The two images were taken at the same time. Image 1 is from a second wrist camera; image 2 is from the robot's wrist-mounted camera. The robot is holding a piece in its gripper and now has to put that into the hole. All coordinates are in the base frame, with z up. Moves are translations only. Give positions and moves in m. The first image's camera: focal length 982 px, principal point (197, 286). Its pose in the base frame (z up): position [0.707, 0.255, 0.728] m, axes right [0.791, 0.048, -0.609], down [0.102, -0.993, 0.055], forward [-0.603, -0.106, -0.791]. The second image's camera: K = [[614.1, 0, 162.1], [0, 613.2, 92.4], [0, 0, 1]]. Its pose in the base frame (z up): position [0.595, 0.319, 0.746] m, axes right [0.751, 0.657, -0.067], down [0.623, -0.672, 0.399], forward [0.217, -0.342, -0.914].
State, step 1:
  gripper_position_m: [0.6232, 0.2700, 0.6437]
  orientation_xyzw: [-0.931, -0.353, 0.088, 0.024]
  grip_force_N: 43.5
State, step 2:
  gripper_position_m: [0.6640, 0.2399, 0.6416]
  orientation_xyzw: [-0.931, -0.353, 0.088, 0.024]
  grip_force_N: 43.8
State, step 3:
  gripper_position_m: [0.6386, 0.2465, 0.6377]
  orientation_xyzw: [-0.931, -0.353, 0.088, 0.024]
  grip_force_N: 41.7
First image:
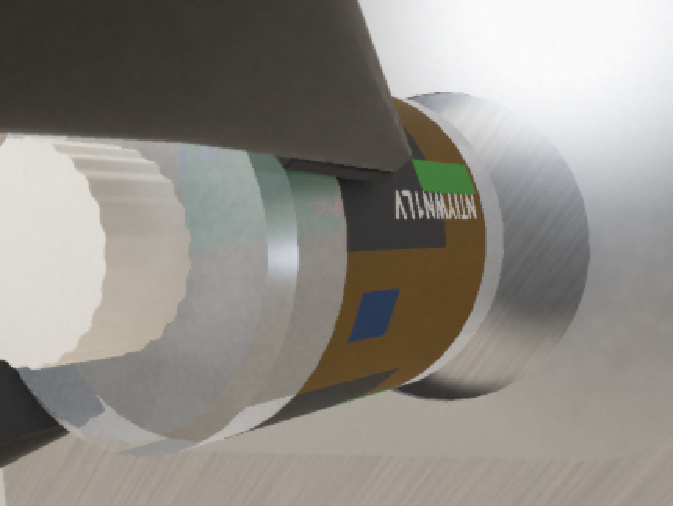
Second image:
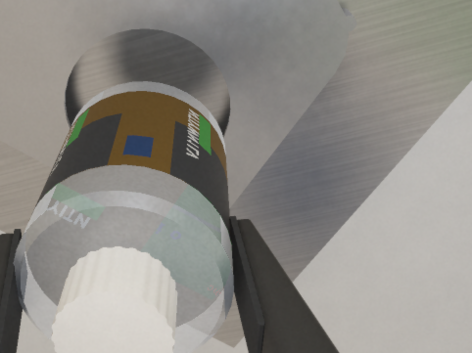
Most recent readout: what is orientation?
[-0.931, -0.353, 0.088, 0.024]
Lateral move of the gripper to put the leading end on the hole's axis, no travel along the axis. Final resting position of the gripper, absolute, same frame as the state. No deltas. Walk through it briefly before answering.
Now at [0.6386, 0.2465, 0.6377]
Move by [-0.0019, -0.0016, 0.0000]
x: 0.6386 - 0.0019 = 0.6367
y: 0.2465 - 0.0016 = 0.2449
z: 0.6377 + 0.0000 = 0.6377
Final answer: [0.6367, 0.2449, 0.6377]
